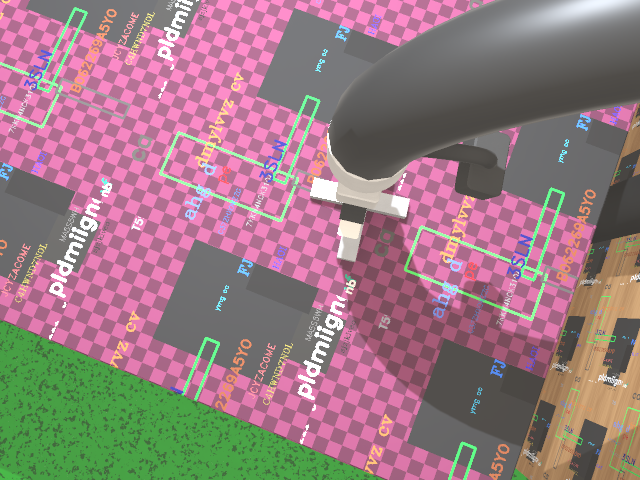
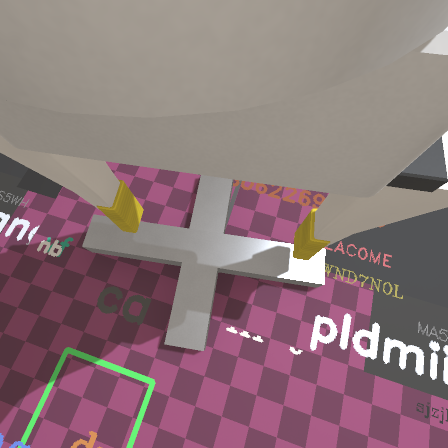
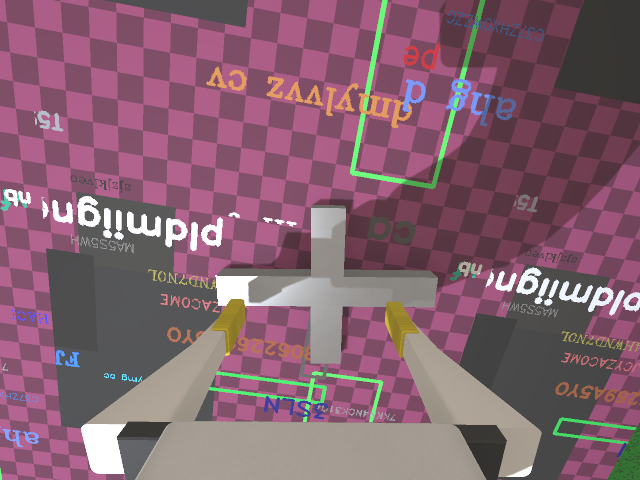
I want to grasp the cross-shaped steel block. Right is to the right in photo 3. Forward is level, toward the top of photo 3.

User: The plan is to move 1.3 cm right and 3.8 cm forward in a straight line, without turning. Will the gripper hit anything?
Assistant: No
